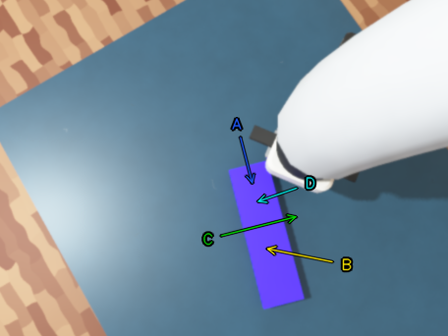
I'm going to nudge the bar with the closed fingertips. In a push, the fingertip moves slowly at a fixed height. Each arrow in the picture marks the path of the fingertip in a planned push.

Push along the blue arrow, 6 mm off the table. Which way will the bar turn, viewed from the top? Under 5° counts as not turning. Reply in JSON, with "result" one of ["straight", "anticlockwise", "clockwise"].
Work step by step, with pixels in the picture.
The push goes from [240, 137] to [252, 182].
In the picture, it goes mostly down.
The center of mass is at [265, 232].
The push's line passes through the center of mass.
Pushing down, through the center of mass, slides it with almost no turn.
Answer: {"result": "straight"}
